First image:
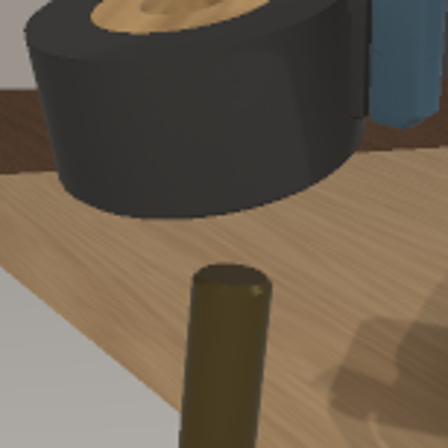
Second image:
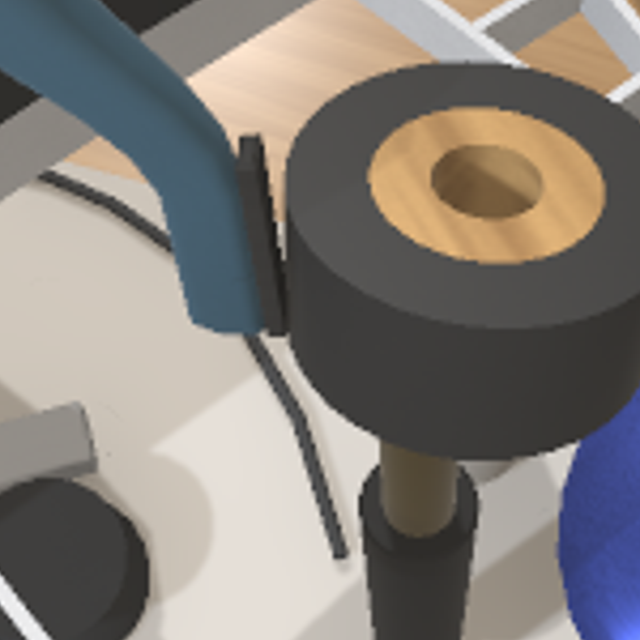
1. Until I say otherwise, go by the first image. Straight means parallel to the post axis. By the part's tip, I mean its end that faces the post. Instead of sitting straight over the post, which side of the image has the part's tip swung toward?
Right

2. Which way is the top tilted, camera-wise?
Toward the camera.

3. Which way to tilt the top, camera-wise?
Away from the camera.

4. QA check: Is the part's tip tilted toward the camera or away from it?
The tip is tilted 12° away from the camera.

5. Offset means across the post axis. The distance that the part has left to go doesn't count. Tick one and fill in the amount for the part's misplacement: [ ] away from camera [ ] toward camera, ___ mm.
Away from camera, 2 mm

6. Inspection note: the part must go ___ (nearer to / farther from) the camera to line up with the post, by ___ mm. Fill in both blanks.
Nearer to, 2 mm

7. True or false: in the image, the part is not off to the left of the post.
False

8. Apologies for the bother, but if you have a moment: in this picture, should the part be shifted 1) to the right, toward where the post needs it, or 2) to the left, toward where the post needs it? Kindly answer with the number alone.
1

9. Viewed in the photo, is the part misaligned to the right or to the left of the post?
Left
